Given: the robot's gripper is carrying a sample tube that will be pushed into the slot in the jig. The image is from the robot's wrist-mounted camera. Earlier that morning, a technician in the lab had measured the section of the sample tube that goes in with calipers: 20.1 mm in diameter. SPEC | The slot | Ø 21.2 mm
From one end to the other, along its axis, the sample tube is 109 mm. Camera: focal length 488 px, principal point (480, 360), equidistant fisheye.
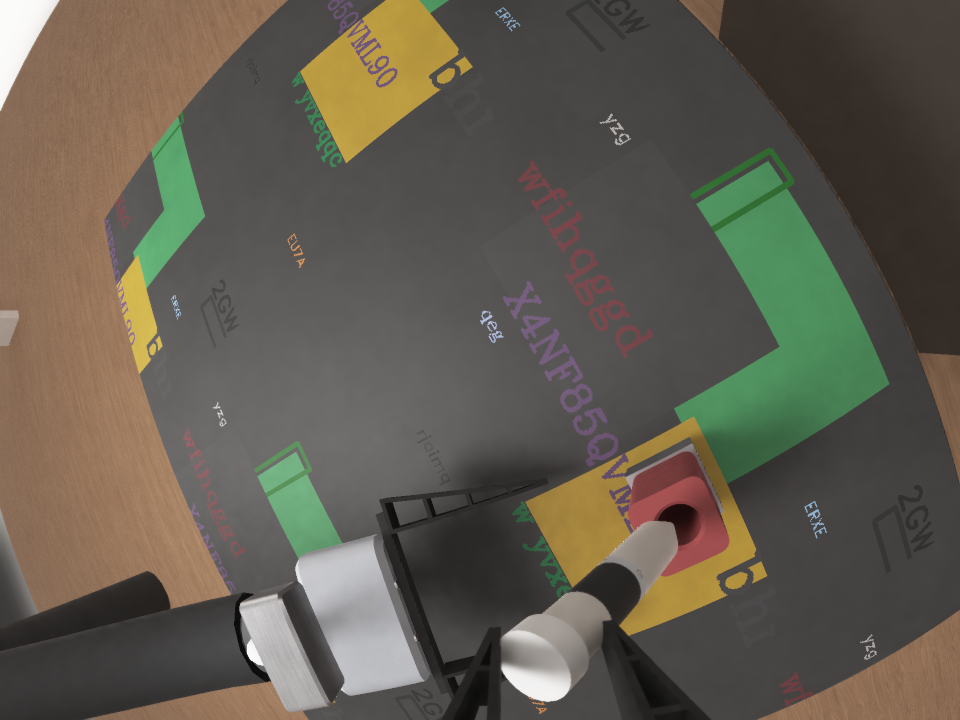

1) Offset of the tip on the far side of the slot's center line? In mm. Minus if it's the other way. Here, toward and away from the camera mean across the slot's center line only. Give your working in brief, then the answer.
Tip at (669, 527), slot at (679, 526)
Gap along the axis ≈ 7.5 mm
Pushed straight in, it lands at (668, 521)
Its miss has a component of 6.7 px toward the camera
Scale that way ≈ 1.99 px/mm
Offset = 6.7 / 1.99 = 3.4 mm
So: -3.4

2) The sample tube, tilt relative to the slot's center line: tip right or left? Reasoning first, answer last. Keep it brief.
Tip at (669, 527)
50 mm back along its center line: (624, 577)
If it were straight, that would be at (671, 578)
The difference has a component of 47.4 px left
At about 2.79 px/mm, that's 47.4 / 2.79 = 17.0 mm
Its tail end leans asin(17.0 / 50) = 20° that way, so its tip points right
So: Right
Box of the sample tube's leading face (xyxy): [664, 522, 674, 532]
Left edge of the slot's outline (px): (656, 529)
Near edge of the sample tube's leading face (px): (668, 521)
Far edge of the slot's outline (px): (680, 547)
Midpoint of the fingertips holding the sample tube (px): (551, 637)
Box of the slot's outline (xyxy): [656, 505, 701, 547]
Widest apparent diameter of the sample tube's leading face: 11 px
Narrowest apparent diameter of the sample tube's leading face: 10 px
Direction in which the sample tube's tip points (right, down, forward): [0.64, -0.08, 0.77]
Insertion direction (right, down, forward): [0.34, -0.04, 0.94]
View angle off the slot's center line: 22°
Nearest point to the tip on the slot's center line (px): (679, 532)
